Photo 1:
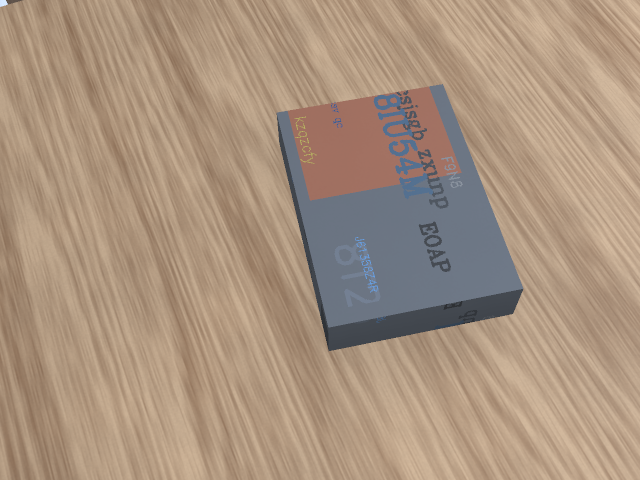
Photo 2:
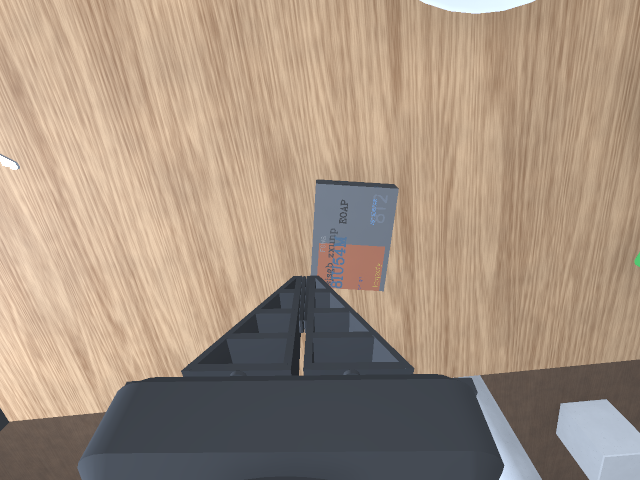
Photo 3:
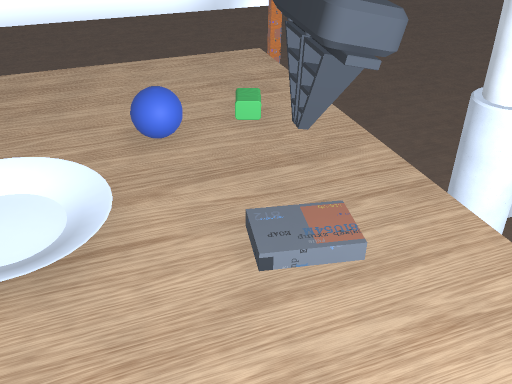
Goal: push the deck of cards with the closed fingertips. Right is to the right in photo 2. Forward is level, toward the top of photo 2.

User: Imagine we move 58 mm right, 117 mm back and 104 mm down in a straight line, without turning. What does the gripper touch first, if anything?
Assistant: Nothing
